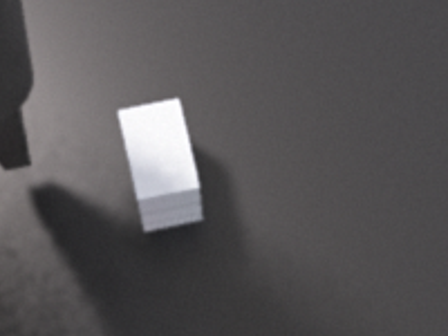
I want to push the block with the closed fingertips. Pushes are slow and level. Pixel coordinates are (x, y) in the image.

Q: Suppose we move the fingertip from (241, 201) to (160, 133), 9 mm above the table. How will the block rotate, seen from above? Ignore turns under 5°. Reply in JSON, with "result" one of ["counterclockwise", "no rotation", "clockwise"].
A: {"result": "counterclockwise"}
